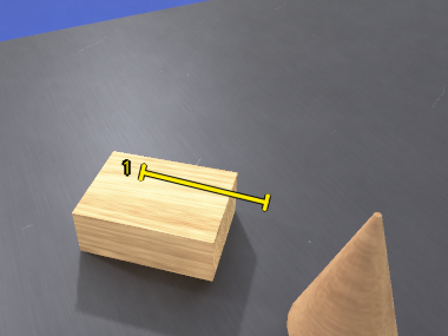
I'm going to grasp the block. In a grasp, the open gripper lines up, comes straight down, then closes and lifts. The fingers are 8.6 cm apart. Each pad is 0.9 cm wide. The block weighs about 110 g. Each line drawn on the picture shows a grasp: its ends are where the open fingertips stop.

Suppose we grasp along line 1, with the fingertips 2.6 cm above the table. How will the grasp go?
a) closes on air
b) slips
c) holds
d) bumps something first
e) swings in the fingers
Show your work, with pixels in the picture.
Open fingertips: [142, 172] and [266, 202]
Way in: a finger hits the block at [143, 158].
Answer: d
